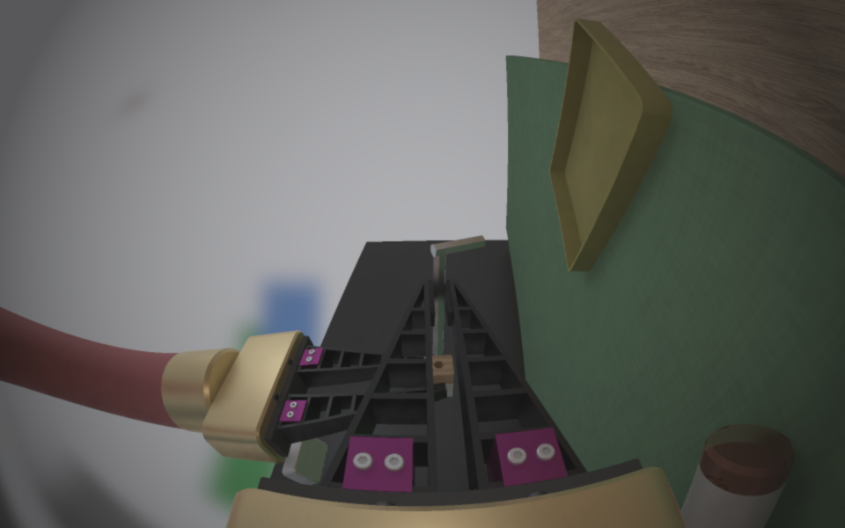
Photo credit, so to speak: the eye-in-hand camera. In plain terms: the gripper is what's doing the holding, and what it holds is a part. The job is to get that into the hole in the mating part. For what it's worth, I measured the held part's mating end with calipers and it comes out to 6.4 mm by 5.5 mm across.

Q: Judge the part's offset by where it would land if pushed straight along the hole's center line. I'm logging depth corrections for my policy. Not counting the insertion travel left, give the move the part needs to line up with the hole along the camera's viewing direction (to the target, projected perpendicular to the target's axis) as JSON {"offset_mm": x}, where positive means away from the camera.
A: {"offset_mm": 8}

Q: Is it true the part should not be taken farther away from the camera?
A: No
